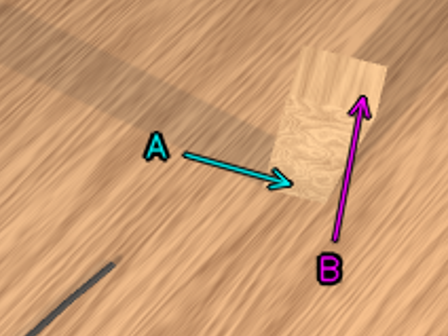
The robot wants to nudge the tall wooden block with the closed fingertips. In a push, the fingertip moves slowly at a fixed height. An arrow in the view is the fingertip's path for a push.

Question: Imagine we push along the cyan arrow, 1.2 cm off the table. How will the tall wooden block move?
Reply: It slides, and turns counterclockwise by about 25° (seen from above).
